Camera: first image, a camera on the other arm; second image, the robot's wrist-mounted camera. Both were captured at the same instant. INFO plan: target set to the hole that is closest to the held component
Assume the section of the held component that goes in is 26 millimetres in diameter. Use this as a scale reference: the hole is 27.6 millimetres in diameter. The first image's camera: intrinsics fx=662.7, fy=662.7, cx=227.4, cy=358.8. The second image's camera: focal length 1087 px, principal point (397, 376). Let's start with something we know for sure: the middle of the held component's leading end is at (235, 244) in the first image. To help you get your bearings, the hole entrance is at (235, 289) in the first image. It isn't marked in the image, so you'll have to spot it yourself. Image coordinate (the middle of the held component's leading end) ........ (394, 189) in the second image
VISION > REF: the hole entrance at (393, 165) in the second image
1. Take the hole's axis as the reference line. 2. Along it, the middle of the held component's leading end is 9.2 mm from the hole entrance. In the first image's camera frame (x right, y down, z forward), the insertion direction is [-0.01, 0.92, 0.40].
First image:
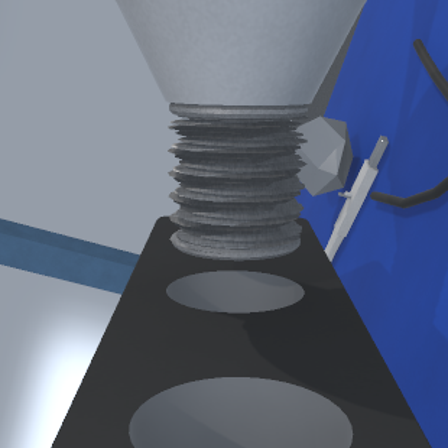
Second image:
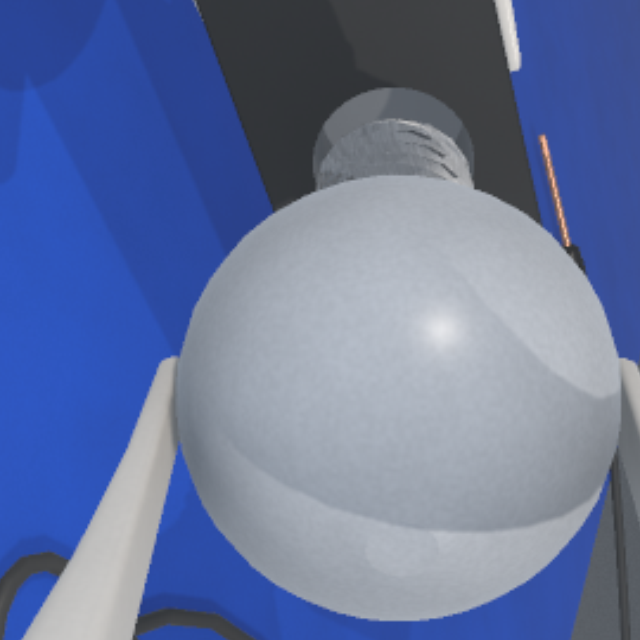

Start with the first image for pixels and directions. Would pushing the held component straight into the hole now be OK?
Yes. It's lined up and straight, so slide it straight in.
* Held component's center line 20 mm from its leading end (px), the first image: (237, 137)
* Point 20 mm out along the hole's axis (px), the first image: (236, 188)
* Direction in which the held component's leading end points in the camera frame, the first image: [-0.01, 0.92, 0.40]
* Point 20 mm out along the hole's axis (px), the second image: (394, 219)
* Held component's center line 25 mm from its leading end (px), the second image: (395, 264)
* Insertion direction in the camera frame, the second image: [-0.01, -0.58, 0.82]
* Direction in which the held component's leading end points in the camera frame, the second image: [-0.01, -0.58, 0.82]
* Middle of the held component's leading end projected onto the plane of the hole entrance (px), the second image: (393, 165)
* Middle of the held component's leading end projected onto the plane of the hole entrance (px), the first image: (235, 289)
